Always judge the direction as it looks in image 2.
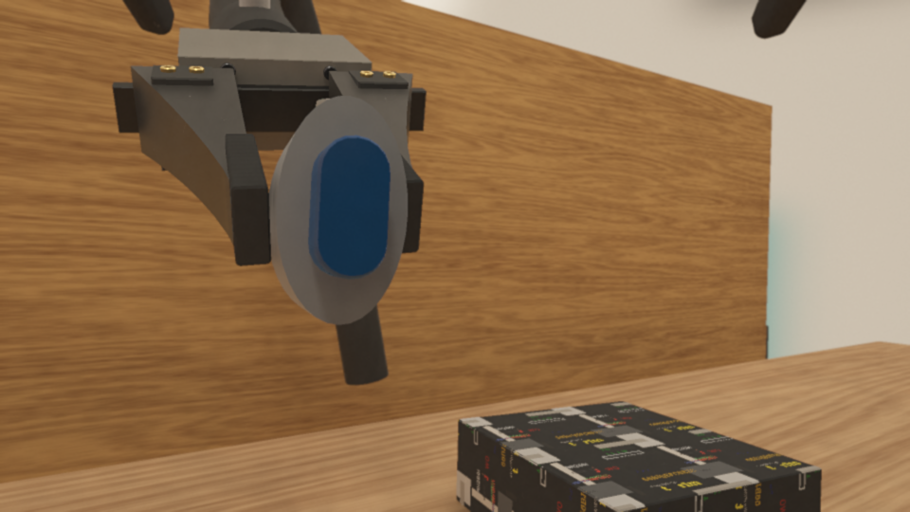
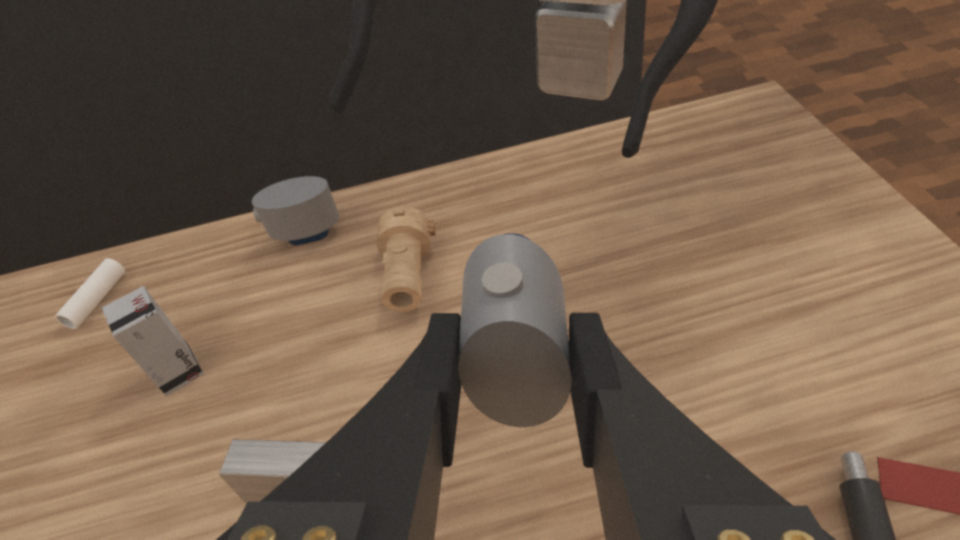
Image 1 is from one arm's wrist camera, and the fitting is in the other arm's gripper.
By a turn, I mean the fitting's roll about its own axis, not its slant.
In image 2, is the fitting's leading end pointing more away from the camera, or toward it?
Away

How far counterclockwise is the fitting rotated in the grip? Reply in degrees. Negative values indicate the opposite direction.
7.1

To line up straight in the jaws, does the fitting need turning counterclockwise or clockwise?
Clockwise
